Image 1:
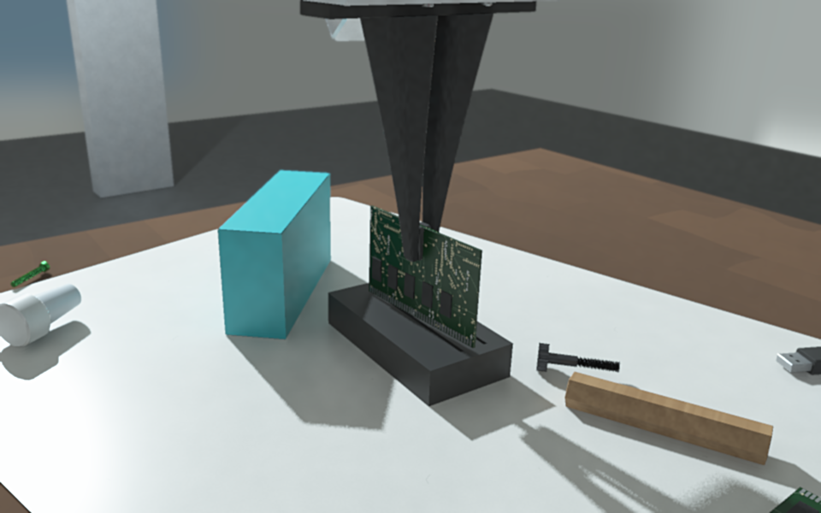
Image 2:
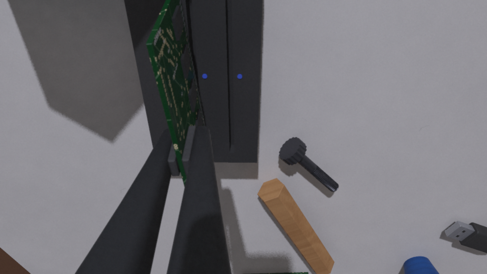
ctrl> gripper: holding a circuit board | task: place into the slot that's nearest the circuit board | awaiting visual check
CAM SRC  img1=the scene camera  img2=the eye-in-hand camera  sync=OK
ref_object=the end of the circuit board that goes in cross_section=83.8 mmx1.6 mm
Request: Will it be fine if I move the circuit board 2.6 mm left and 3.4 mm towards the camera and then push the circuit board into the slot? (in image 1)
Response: Not yet. That move goes the wrong way. Twist the circuit board 5 deg clockwise, as seen from its rear end. Shift the circuit board 2.6 mm left and 3.4 mm away from the camera. Then push it straight in.
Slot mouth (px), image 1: [412, 317]
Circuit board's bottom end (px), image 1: [417, 317]
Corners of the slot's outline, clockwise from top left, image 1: [370, 289], [373, 288], [462, 349], [458, 351]
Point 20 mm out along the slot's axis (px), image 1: [413, 282]
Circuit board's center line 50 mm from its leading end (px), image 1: [421, 225]
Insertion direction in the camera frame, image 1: [-0.03, 0.93, 0.37]
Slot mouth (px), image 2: [195, 75]
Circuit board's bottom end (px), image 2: [195, 87]
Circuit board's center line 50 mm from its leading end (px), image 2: [181, 168]
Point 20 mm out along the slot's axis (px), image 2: [189, 102]
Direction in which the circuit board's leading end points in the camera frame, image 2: [-0.01, -0.62, 0.79]
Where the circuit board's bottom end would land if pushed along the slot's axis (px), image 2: [196, 84]
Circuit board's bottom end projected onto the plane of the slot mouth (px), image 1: [417, 320]
